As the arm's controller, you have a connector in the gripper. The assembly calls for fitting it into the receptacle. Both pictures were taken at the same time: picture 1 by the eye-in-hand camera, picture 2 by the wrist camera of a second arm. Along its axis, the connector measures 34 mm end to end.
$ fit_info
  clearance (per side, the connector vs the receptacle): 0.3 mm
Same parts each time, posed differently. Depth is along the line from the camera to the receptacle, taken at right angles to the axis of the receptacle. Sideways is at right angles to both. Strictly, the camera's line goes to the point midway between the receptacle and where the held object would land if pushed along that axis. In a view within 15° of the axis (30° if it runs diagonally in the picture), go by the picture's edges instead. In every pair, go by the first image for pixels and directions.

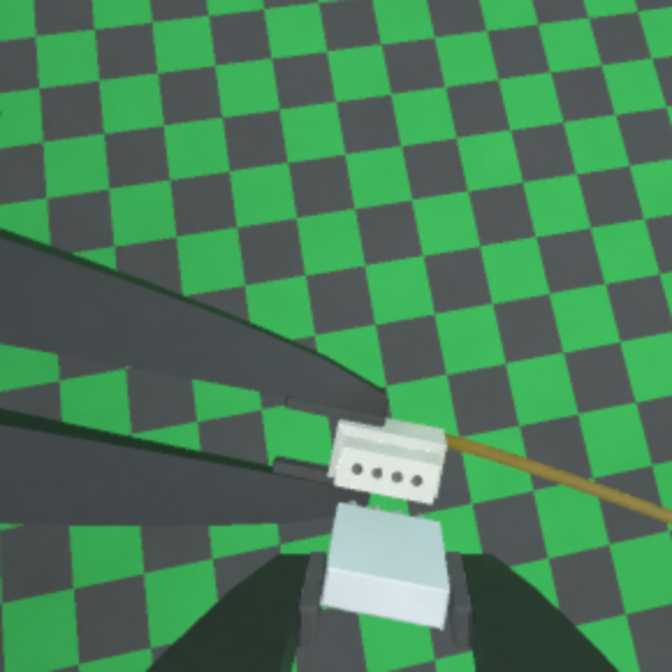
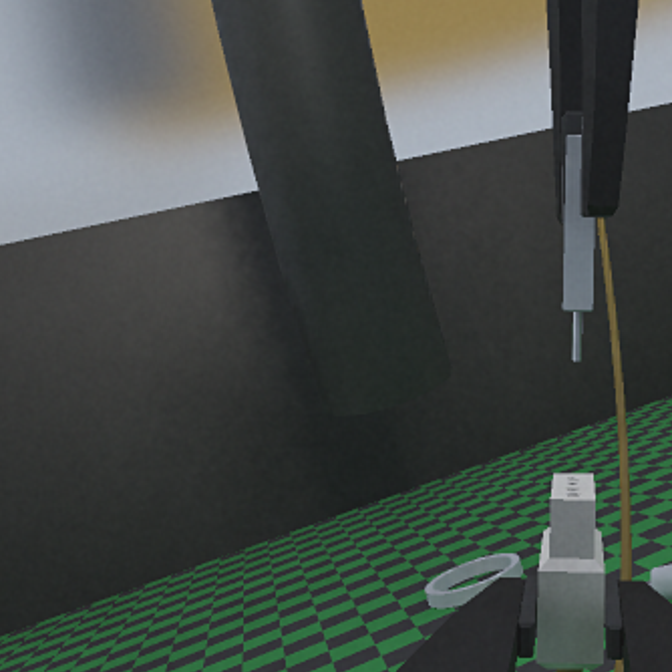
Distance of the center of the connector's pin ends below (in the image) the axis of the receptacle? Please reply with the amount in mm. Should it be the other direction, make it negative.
0.2

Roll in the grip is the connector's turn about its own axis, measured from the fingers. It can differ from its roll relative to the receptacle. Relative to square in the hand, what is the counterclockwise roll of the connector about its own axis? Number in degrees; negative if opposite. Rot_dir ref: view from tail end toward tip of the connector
-11

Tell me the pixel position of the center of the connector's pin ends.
[386, 511]

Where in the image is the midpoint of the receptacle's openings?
[387, 475]

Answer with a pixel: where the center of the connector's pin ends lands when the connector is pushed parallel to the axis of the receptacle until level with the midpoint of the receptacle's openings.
[386, 476]

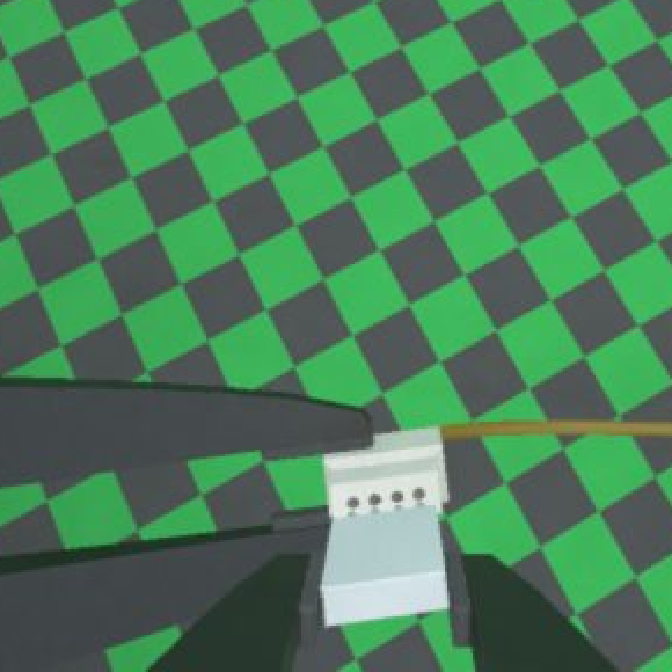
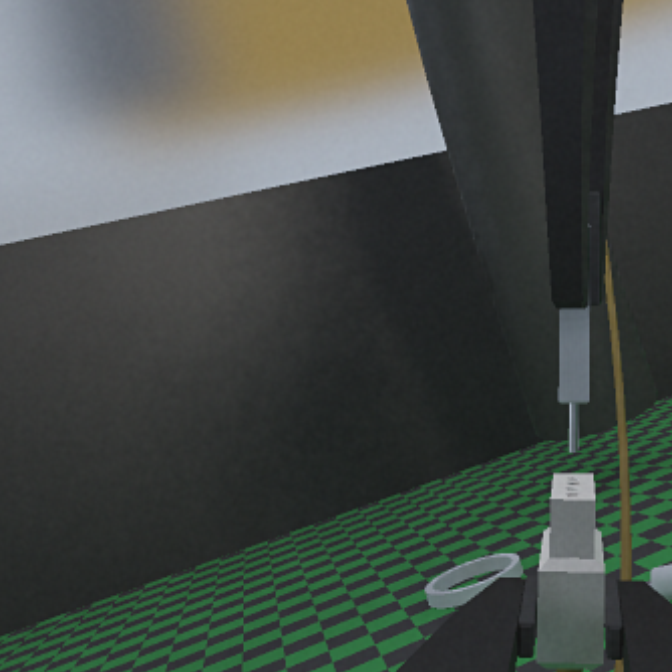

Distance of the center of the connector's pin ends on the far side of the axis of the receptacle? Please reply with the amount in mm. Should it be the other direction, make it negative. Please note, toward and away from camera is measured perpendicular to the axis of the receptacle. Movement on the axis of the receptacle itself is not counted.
-0.1

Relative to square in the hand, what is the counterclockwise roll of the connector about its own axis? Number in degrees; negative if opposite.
8

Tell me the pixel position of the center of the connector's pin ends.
[386, 510]

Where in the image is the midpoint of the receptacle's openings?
[385, 498]

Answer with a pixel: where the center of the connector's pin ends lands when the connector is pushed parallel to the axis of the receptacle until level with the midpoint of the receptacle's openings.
[386, 498]

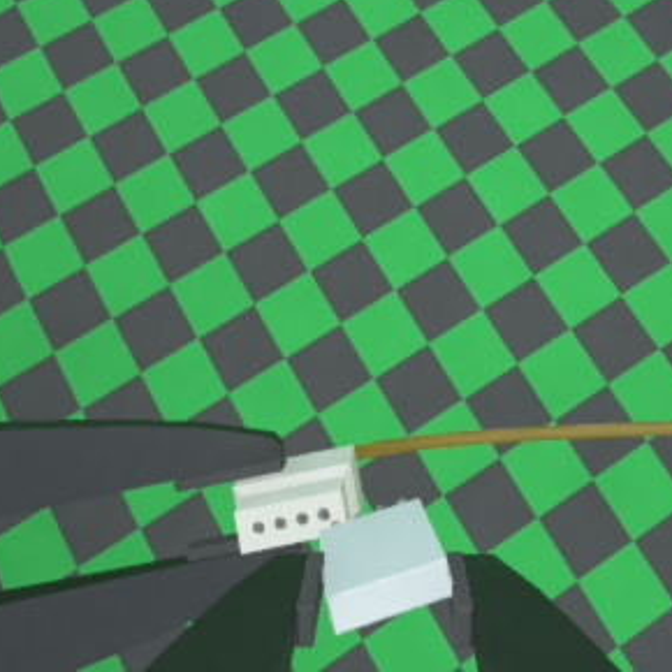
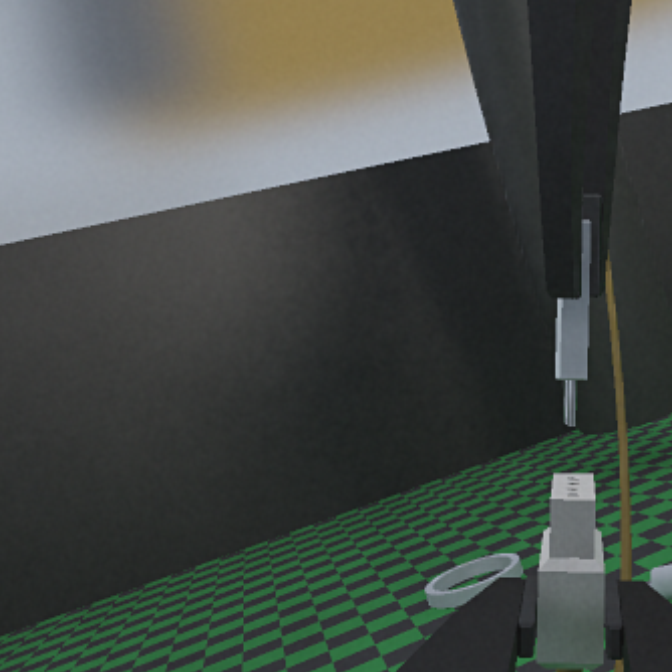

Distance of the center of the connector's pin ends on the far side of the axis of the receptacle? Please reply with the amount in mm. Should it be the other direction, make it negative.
-5.6

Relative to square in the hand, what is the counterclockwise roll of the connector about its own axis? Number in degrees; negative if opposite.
16

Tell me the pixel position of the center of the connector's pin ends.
[368, 513]

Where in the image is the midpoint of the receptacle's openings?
[291, 521]

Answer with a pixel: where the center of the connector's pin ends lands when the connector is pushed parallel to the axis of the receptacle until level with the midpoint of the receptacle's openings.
[369, 499]

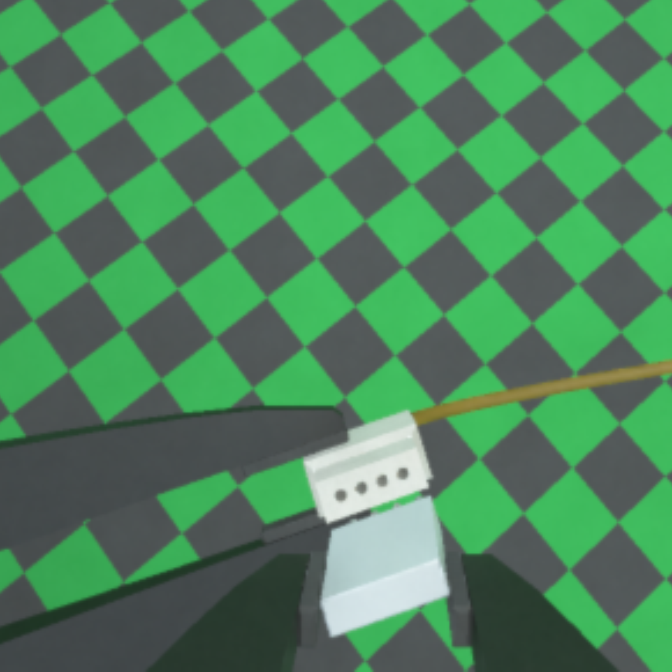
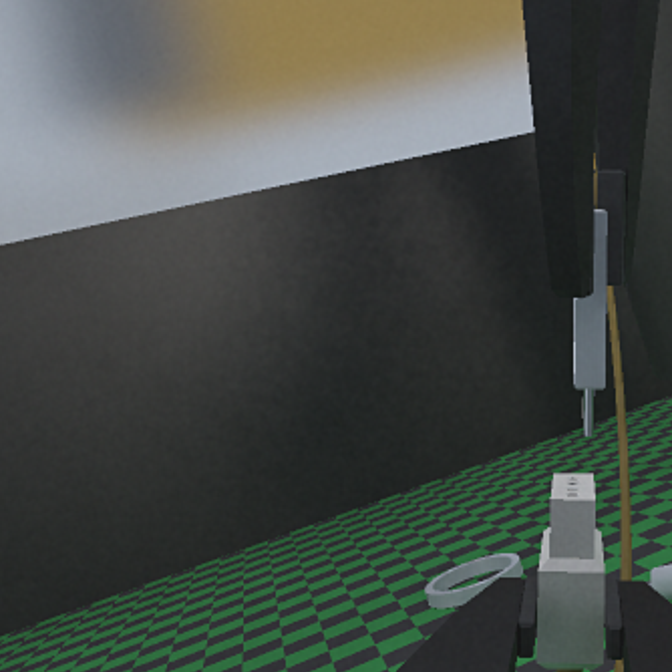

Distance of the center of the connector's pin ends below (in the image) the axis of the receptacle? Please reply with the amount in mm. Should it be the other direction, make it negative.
1.7

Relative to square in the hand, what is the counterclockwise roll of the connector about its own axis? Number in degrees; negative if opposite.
19

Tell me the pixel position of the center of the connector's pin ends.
[386, 511]

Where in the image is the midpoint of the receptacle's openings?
[372, 485]

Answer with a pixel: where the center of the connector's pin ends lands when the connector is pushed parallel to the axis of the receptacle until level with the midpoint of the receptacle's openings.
[382, 495]

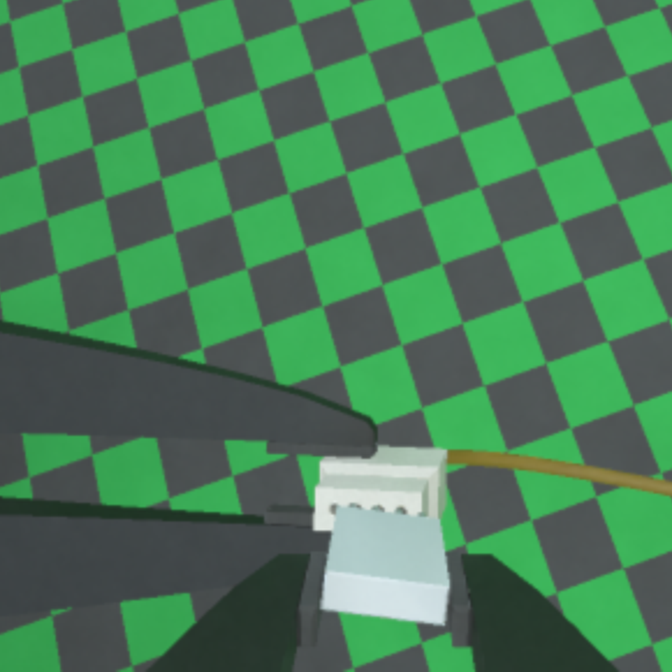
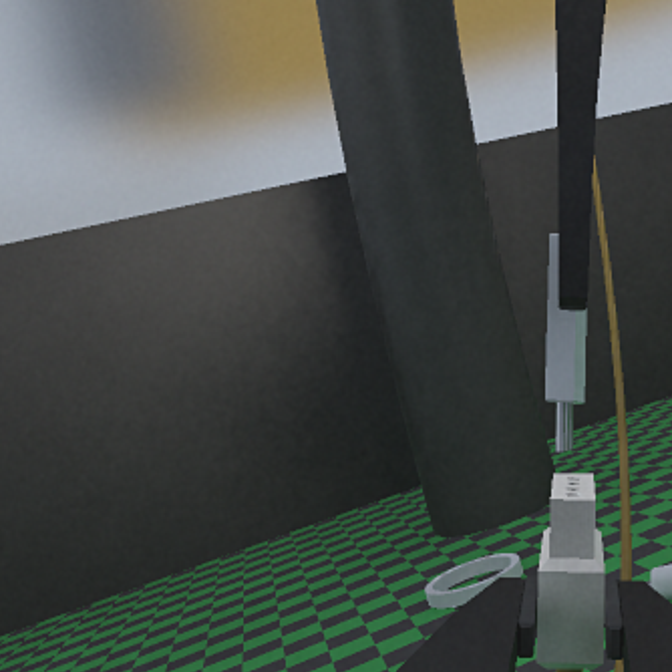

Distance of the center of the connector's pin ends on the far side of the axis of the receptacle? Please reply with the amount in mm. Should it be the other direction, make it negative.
-3.2

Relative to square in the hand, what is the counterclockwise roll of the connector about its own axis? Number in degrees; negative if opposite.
-7

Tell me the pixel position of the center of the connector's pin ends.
[386, 511]

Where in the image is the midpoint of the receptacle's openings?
[367, 511]

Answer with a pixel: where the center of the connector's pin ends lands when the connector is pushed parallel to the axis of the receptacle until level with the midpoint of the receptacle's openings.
[391, 502]
